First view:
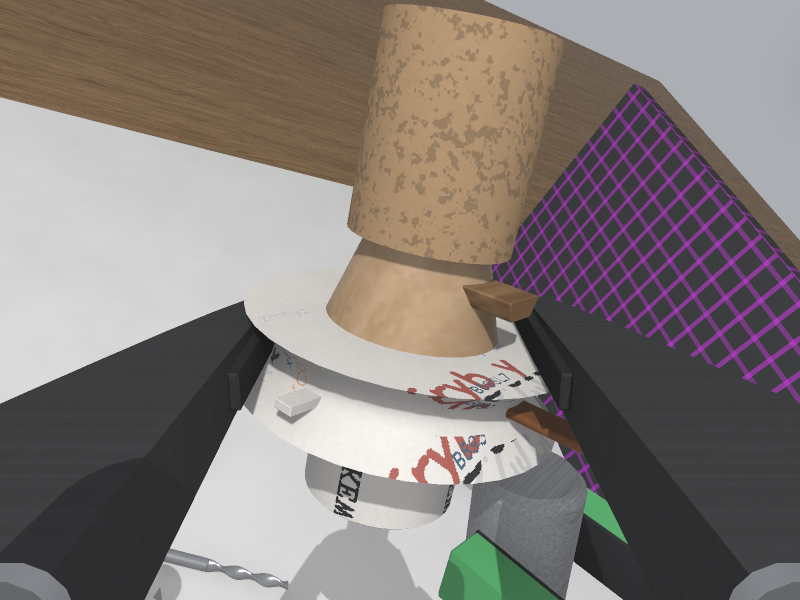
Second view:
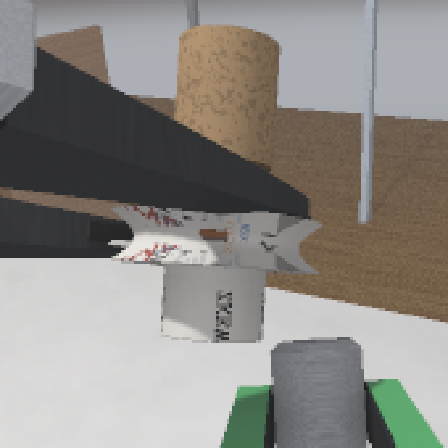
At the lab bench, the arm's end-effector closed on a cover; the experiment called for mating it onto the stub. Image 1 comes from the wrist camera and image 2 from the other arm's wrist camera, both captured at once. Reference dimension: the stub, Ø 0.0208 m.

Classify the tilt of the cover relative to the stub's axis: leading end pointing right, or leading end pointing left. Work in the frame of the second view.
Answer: left

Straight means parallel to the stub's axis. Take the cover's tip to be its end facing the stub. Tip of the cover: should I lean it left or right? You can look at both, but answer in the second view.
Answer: Right.

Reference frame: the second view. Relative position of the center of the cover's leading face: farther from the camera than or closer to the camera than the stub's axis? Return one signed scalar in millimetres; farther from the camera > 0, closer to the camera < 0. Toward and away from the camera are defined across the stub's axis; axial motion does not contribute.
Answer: 16.0

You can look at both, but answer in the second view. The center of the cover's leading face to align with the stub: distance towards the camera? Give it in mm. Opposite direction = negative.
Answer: 16.0

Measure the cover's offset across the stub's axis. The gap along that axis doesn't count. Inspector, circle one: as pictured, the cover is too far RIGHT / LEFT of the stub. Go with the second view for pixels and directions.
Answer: Left

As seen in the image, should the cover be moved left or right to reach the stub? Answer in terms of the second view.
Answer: Right

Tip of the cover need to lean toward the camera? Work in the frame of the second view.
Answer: Yes

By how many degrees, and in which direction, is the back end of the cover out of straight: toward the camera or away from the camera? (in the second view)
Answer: 3°, toward the camera
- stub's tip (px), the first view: [531, 470]
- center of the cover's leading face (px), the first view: [378, 481]
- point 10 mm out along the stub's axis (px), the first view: [539, 423]
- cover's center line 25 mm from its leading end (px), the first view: [406, 348]
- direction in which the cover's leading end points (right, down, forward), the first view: [-0.19, 0.94, 0.30]
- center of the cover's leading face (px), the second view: [211, 337]
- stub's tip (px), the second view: [315, 340]
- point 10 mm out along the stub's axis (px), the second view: [312, 296]
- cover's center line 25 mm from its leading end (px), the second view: [217, 238]
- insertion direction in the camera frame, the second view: [0.06, 1.00, -0.04]
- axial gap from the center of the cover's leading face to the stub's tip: 1.8 mm
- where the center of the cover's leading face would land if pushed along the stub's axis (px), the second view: [211, 344]
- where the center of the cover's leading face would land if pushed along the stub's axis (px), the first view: [378, 490]

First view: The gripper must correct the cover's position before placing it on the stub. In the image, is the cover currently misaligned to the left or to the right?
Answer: To the left
